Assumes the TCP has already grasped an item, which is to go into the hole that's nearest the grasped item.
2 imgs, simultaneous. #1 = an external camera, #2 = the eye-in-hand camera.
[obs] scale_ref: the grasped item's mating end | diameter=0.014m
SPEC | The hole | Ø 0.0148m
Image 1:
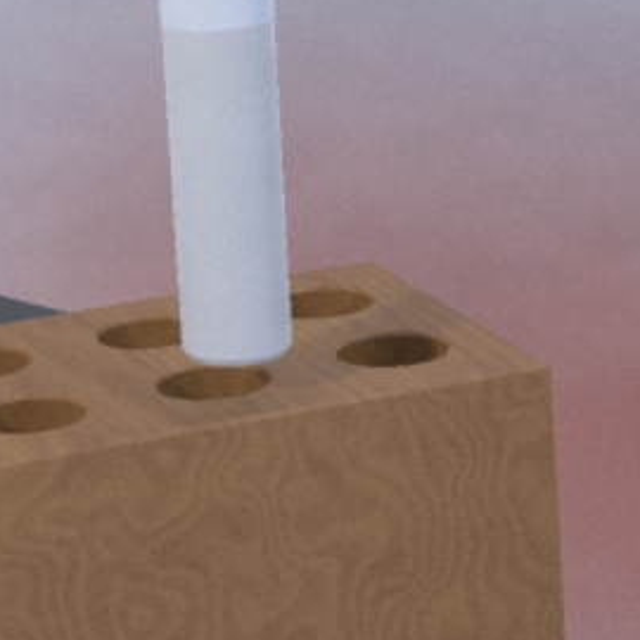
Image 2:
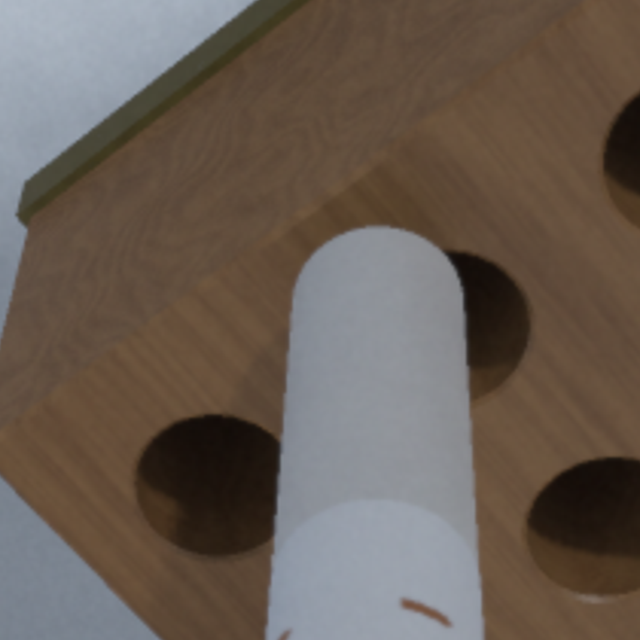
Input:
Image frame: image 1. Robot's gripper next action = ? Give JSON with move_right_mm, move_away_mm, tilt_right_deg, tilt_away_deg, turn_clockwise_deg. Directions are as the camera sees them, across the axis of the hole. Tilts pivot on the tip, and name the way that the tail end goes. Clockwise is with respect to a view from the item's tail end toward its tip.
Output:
{"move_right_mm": -3.5, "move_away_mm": 7.8, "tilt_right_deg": -1, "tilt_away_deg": 0, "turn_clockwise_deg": 0}
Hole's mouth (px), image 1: [212, 381]
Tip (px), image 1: [237, 350]
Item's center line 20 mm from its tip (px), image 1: [228, 201]
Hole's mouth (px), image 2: [443, 333]
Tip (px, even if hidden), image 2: [377, 300]
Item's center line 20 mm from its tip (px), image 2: [376, 418]
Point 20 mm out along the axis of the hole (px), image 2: [453, 448]
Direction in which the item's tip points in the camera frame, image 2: [0.06, -0.58, 0.81]
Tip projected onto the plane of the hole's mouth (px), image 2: [376, 266]
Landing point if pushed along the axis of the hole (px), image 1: [241, 397]

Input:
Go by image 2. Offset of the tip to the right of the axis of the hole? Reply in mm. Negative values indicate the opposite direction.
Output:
-5.3

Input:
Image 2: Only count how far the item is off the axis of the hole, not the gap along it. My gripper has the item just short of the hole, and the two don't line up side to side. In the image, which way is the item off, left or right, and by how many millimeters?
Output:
Left, 5.3 mm
